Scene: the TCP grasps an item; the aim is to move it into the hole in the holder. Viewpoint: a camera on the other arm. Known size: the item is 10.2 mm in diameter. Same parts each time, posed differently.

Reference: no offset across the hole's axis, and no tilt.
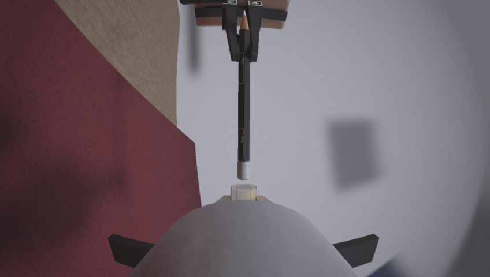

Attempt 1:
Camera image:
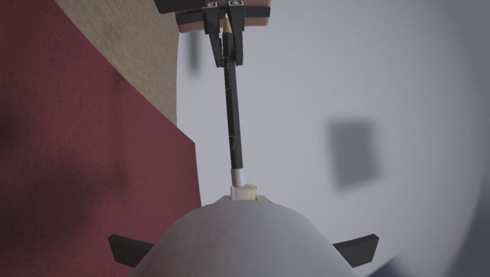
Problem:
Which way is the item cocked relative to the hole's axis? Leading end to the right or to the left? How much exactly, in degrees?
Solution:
Right, 4.7°
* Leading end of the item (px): (238, 185)
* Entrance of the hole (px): (243, 187)
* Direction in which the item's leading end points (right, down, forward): [0.08, 1.00, 0.06]

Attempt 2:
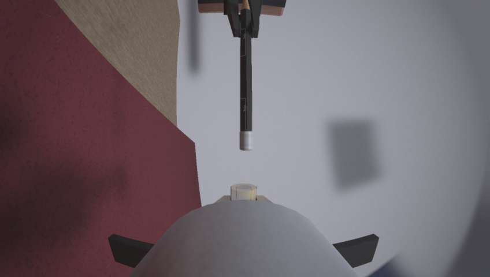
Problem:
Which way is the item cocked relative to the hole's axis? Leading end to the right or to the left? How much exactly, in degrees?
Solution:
Right, 0.3°
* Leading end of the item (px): (246, 150)
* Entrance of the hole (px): (243, 187)
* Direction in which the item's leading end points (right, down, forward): [0.00, 1.00, 0.06]

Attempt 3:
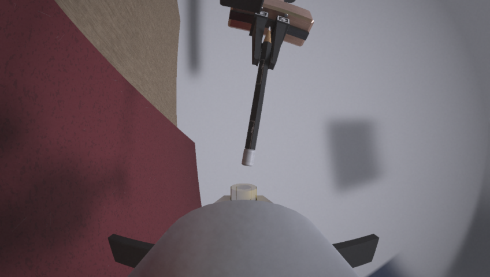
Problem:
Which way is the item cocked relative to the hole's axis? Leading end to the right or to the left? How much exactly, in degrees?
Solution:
Left, 9.4°
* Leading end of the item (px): (247, 165)
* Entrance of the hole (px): (243, 187)
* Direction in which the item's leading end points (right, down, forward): [-0.17, 0.98, -0.05]
